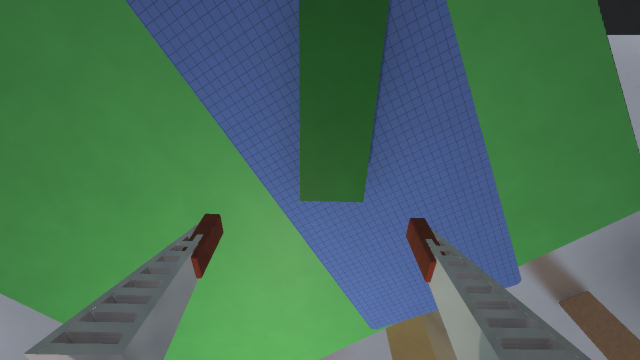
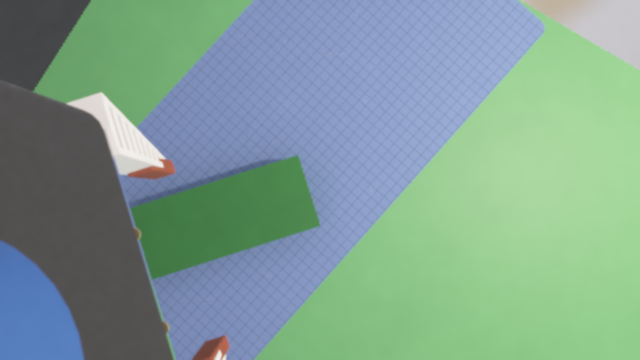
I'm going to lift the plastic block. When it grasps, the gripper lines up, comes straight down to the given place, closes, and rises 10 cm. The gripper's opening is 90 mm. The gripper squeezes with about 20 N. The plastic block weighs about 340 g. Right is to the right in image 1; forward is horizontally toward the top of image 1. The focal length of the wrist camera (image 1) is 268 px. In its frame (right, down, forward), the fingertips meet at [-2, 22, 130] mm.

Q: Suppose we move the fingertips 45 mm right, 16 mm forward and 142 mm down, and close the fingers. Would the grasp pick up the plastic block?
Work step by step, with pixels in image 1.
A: Open fingertips: [317, 114] and [414, 116]
Their height above the table: 18 mm
Way in: a finger hits the plastic block at [309, 112].
Answer: No

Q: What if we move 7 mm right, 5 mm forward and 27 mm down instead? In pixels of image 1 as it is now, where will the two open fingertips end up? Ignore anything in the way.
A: [249, 186] and [407, 190]

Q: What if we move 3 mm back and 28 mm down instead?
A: [238, 197] and [392, 200]
